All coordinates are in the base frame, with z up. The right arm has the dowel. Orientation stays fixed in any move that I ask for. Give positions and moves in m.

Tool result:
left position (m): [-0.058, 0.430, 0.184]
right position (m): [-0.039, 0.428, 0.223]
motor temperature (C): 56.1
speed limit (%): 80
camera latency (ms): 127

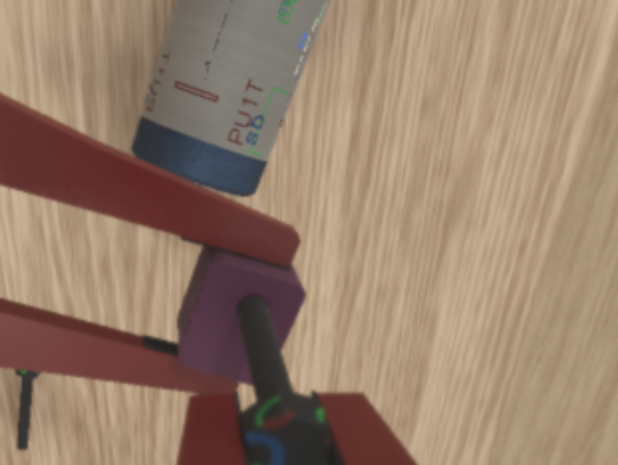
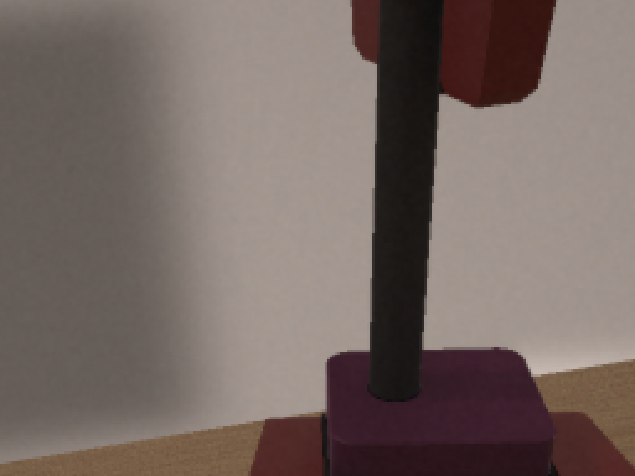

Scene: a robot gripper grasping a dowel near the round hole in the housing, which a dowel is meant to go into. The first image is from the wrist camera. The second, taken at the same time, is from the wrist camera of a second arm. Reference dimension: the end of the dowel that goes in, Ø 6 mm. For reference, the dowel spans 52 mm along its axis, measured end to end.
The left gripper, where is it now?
[-0.058, 0.430, 0.184]
